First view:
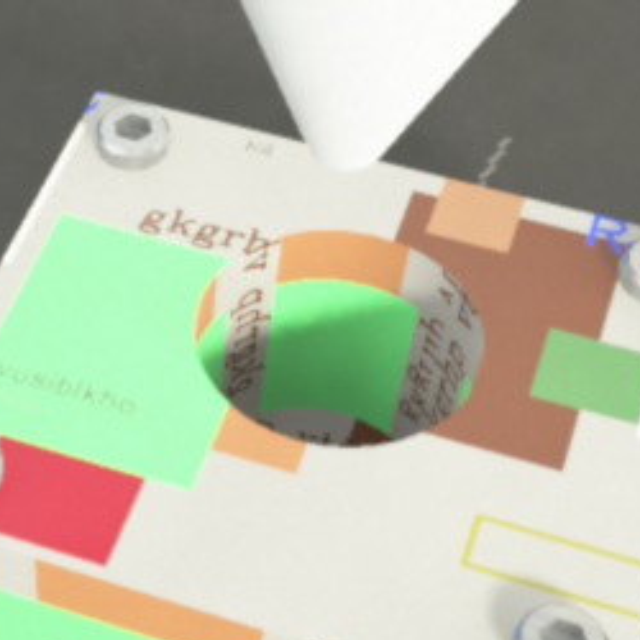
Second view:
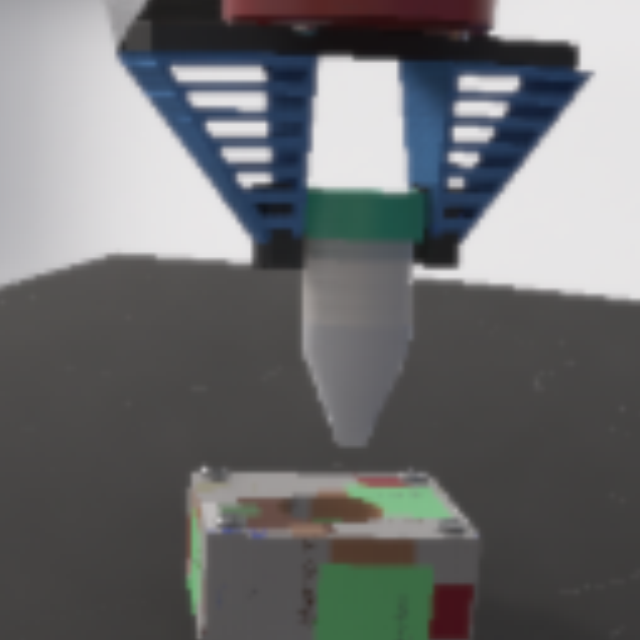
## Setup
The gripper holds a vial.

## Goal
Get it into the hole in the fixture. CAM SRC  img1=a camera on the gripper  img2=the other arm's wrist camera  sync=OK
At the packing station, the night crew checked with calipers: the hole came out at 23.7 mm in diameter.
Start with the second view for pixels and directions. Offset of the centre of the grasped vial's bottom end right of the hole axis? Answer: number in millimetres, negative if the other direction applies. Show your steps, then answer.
Lower end at [351, 445], hole at [330, 508]
Gap along the axis ≈ 15.3 mm
Pushed straight in, it lands at [346, 515]
Its miss has a component of 16.4 px right
Scale that way ≈ 4.6 px/mm
Offset = 16.4 / 4.6 = 3.6 mm
So: +3.6
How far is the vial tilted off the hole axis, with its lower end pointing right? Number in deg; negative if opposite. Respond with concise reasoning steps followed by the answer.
Lower end at [351, 445]
50 mm back along its center line: [359, 207]
If it were straight, that would be at [362, 208]
The difference has a component of 3.1 px left
At about 4.83 px/mm, that's 3.1 / 4.83 = 0.6 mm
Its top leans asin(0.6 / 50) = 1° that way, so its lower end points right
So: +1
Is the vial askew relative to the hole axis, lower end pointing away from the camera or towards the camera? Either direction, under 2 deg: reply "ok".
Towards
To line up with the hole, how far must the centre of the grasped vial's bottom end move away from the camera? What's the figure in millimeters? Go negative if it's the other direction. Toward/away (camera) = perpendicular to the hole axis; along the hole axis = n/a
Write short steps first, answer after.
The second view: lower end at [351, 445], hole at [330, 508]
The first view: lower end at [345, 142], hole at [338, 333]
Let g be the gap along the axis, d the offset away from the second view's camera, and s the offset to the right in the second view
s ≈ 3.6 mm
In the second view it looks 13.6 mm out along the axis: 0.96 g + 0.27 d = 13.6
In the first view it looks 14.1 mm out along the axis: 0.68 g - 0.7 d + 0.23 s = 14.1
Solving: g = 15.3 mm, d = -4.1 mm
So: +4.1
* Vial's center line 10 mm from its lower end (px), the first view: [361, 37]
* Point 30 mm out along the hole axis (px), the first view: [394, 27]
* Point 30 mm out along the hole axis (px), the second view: [338, 372]
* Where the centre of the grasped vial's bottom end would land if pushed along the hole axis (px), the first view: [321, 284]
